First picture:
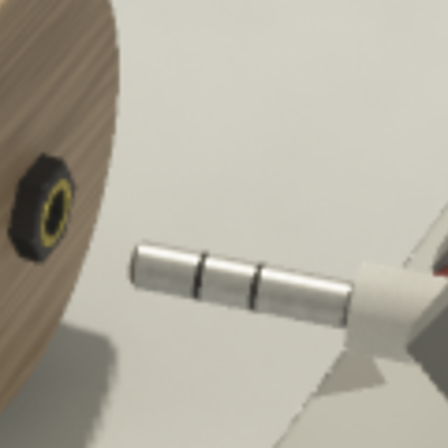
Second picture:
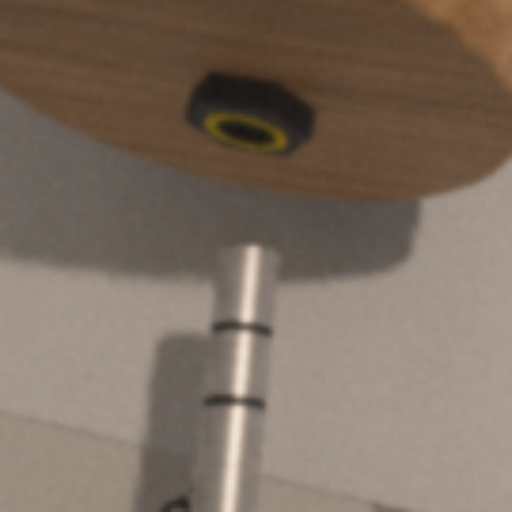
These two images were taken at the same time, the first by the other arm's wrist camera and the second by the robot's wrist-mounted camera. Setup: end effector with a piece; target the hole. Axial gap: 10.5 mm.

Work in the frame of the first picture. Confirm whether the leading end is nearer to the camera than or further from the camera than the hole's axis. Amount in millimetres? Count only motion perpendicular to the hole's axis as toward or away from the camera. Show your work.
The first picture: leading end at (132, 263), hole at (55, 213)
The second picture: leading end at (249, 246), hole at (246, 132)
Let g be the gap along the axis, d the offset away from the first picture's camera, and s the offset downward in the first picture
s ≈ 3.3 mm
In the first picture it looks 11.6 mm out along the axis: 0.94 g + 0.34 d = 11.6
In the second picture it looks 3.4 mm across the axis (right is positive): 0.92 d - 0.39 s = 3.4
Solving: g = 10.5 mm, d = 5.1 mm
=> 5.1 mm further
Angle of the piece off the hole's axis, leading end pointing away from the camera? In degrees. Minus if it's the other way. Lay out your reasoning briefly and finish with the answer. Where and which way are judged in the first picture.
If it were straight, the piece would be seen about 72° from end-on
It's seen about 79° from end-on
Its tail end leans 79 - 72 = 7° further from the camera, so its leading end points nearer to the camera
=> -7
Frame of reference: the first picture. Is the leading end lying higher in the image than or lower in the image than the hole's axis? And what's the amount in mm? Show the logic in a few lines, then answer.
Leading end at (132, 263), hole at (55, 213)
Gap along the axis ≈ 10.5 mm
Pushed straight in, it lands at (61, 241)
Its miss has a component of 25.6 px toward the bottom of the picture
Scale that way ≈ 7.72 px/mm
Offset = 25.6 / 7.72 = 3.3 mm
=> 3.3 mm lower
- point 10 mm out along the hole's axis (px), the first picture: (125, 234)
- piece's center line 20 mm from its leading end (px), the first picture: (280, 292)
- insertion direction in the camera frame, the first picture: [-0.91, -0.32, 0.24]
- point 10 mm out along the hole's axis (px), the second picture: (222, 221)
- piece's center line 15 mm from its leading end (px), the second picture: (236, 385)
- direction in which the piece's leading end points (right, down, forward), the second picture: [0.04, -0.94, 0.34]
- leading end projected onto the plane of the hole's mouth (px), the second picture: (272, 156)
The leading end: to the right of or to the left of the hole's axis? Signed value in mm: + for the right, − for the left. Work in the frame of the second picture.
3.4
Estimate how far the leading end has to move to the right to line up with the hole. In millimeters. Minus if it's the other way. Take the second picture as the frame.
-3.4
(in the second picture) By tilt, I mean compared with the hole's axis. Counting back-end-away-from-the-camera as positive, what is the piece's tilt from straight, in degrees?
-2 degrees
